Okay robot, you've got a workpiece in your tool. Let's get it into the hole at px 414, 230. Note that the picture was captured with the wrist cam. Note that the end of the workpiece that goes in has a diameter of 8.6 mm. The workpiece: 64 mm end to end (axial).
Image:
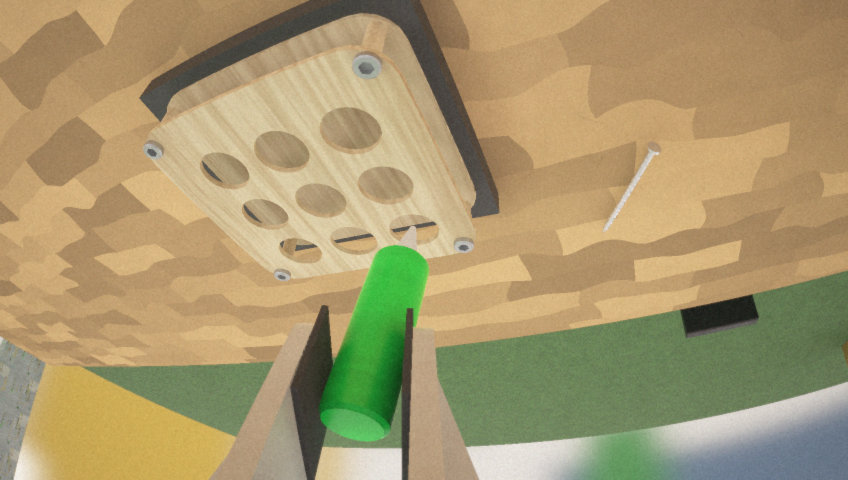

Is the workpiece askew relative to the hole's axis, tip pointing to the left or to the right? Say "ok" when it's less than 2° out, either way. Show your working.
Tip at (413, 228)
50 mm back along its center line: (368, 370)
If it were straight, that would be at (398, 397)
The difference has a component of 30.4 px to the left
At about 4.44 px/mm, that's 30.4 / 4.44 = 6.8 mm
Its tail end leans asin(6.8 / 50) = 8° that way, so its tip points to the right
Final answer: Right
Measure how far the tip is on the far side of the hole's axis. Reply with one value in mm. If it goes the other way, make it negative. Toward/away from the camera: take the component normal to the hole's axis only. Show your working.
Tip at (413, 228), hole at (414, 230)
Gap along the axis ≈ 6.6 mm
Pushed straight in, it lands at (414, 210)
Its miss has a component of 19.9 px nearer to the camera
Scale that way ≈ 2.0 px/mm
Offset = 19.9 / 2.0 = 10.0 mm
Final answer: -10.0
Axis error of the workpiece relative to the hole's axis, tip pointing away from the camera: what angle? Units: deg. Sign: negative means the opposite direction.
14
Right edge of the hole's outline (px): (439, 232)
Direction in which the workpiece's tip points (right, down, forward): [0.17, -0.63, 0.76]
